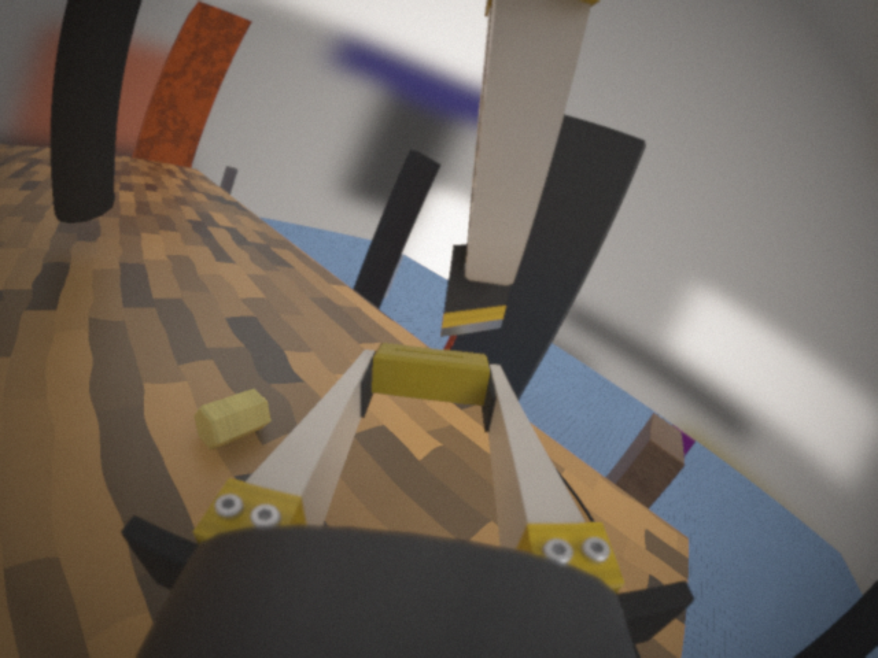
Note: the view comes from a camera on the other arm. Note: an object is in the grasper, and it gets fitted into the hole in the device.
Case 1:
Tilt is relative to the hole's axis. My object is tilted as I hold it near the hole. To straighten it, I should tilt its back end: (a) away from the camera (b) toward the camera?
a

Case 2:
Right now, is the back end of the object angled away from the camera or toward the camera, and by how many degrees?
Toward the camera, 17.9 degrees

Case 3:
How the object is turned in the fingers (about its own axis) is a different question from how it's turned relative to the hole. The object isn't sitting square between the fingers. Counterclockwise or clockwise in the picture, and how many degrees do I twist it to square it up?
Clockwise, 25.1°

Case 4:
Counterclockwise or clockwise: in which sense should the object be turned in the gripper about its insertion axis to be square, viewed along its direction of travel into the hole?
Clockwise

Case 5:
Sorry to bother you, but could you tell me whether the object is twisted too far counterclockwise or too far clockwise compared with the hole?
Counterclockwise

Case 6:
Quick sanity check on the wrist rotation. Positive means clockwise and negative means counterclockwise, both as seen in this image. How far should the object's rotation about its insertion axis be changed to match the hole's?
25.1°

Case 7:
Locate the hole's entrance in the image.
(429, 353)

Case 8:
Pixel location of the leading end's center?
(471, 331)

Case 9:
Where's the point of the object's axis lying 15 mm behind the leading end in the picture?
(478, 297)

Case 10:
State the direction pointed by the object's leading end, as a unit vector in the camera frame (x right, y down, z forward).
[-0.10, 0.79, 0.61]

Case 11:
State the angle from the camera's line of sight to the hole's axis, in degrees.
67.8

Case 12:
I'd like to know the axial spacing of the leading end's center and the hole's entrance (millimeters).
10

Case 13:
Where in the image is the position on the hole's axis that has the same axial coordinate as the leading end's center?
(432, 326)

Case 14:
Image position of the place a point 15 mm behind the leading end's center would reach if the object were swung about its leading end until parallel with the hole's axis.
(477, 292)

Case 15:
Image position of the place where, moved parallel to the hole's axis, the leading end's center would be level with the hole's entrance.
(467, 357)
